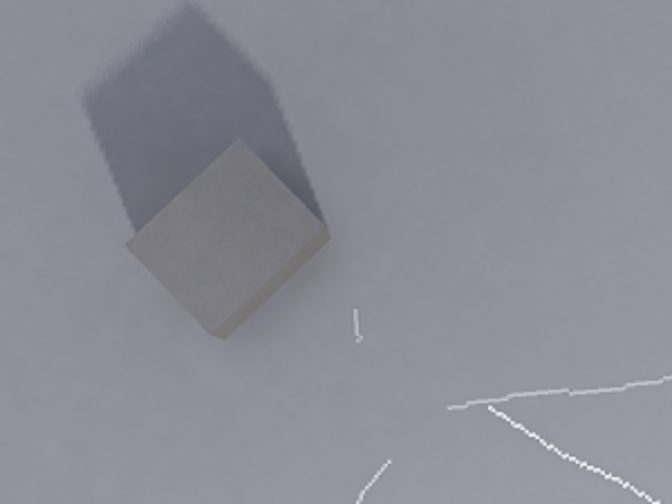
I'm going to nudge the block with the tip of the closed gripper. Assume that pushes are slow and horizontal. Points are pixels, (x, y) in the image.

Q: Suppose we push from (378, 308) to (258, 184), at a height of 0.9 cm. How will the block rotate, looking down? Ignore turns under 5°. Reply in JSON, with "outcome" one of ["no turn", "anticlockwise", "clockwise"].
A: {"outcome": "anticlockwise"}
